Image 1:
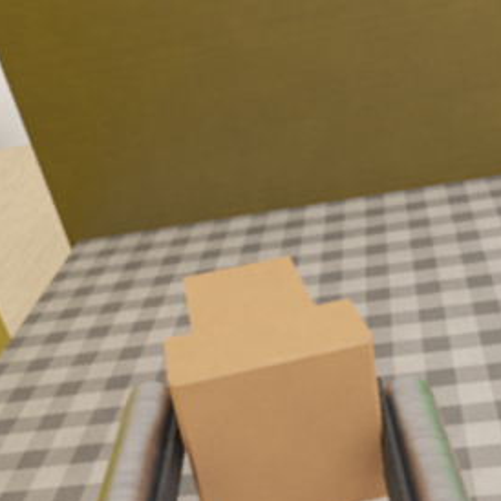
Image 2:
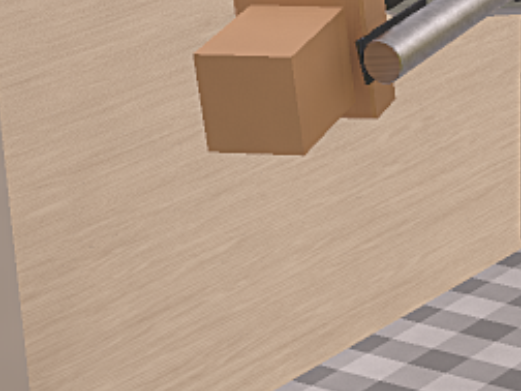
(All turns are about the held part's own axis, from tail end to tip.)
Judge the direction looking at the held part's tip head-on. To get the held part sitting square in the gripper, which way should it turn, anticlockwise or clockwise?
Anticlockwise
